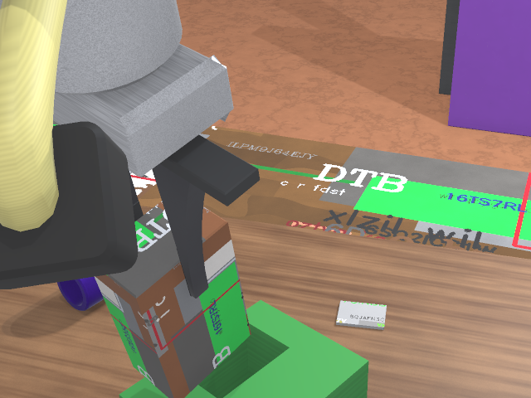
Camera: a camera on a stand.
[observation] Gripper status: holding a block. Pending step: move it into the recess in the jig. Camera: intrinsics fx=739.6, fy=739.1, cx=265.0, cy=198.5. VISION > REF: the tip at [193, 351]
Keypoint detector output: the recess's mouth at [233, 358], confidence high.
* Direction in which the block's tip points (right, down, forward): [0.10, 0.69, 0.71]

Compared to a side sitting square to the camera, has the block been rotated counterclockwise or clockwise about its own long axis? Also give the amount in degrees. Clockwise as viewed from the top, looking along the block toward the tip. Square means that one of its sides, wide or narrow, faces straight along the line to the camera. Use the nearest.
Counterclockwise, 28 degrees
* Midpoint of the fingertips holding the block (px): [171, 271]
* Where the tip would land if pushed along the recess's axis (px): [196, 387]
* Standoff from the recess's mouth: 24.6 mm
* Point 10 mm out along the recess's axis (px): [232, 343]

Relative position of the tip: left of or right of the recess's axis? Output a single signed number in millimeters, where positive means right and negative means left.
-20.7

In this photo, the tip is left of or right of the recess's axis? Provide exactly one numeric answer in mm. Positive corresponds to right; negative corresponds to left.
-20.7

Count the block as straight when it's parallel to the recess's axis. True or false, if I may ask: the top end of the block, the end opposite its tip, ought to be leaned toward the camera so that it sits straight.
False

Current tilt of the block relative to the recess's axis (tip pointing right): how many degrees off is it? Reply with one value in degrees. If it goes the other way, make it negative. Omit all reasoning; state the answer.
+6
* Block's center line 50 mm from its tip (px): [173, 290]

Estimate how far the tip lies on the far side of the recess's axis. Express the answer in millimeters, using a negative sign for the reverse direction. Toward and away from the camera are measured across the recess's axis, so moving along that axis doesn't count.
-19.2

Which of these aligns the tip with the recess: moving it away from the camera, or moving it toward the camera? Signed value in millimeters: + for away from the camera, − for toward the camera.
+19.2
